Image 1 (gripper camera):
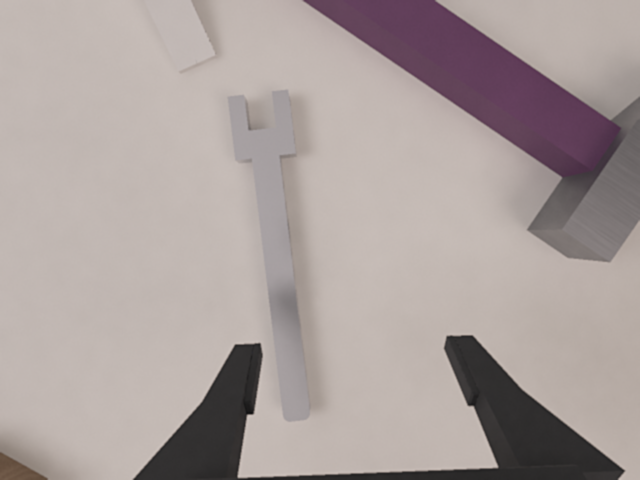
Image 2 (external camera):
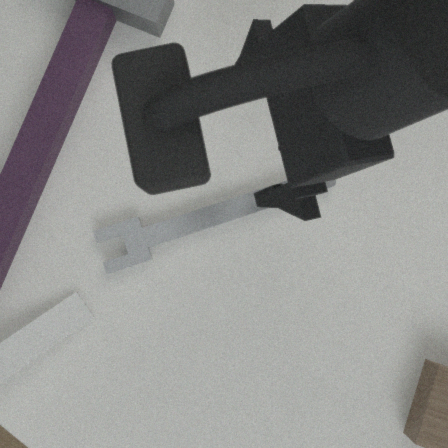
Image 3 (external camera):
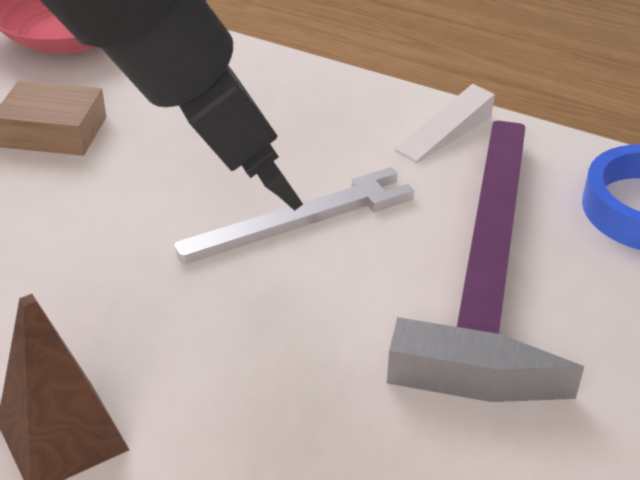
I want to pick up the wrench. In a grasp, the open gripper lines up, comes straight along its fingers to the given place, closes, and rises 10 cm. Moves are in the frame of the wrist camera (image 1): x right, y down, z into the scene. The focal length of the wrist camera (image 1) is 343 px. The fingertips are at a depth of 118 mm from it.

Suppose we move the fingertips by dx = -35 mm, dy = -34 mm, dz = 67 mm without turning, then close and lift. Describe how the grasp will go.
It's held firmly, and lifts cleanly.

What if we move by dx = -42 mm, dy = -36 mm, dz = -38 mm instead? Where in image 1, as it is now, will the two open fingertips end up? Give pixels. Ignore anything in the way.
(58, 244) and (324, 234)

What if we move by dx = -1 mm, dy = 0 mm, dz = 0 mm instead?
(258, 348) and (440, 341)

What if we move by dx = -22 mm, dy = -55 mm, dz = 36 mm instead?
(226, 200) and (366, 195)

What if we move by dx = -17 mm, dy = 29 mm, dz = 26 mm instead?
(232, 398) and (381, 392)

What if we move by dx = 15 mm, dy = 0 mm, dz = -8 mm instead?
(305, 356) and (501, 349)

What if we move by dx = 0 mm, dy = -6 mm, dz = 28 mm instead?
(273, 312) and (420, 307)

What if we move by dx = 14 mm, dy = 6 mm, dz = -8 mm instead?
(301, 375) and (497, 368)
